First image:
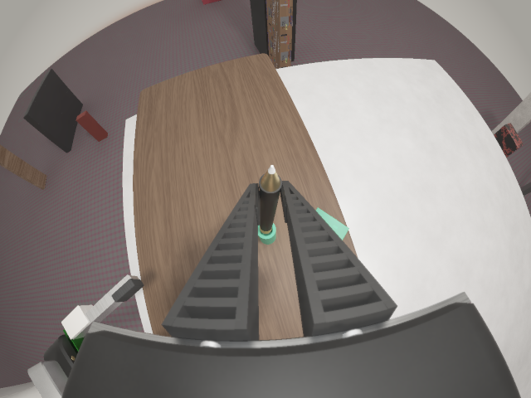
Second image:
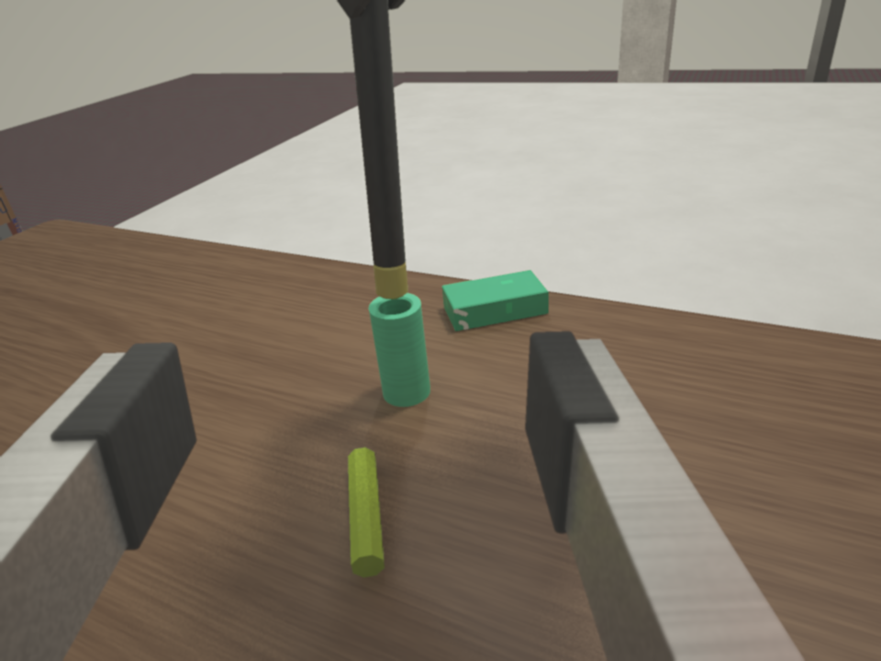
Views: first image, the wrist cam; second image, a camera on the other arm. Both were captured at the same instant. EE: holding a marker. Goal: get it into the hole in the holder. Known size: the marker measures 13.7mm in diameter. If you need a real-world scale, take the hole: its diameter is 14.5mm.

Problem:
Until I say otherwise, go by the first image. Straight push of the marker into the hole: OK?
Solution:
Not yet. Tilt the marker's upper end 4° left, pivoting on its bottom. Then guide it straight in.
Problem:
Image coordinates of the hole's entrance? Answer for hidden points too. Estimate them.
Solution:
(266,229)
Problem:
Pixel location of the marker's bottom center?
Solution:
(265,228)
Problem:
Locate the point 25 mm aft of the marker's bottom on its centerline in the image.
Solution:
(266,223)
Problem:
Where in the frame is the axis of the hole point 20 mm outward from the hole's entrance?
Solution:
(265,225)
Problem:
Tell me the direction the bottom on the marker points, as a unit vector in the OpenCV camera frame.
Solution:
[-0.02, 0.34, 0.94]
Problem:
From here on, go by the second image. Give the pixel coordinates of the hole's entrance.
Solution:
(394,305)
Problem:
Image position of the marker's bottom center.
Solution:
(392,293)
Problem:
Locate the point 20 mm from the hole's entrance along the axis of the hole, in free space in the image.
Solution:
(388,263)
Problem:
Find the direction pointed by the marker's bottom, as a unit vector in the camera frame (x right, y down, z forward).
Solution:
[0.04, 0.87, 0.49]
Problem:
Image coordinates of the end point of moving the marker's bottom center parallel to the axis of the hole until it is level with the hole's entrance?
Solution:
(393,305)
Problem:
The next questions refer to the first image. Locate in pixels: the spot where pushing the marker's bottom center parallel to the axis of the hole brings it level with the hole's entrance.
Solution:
(265,229)
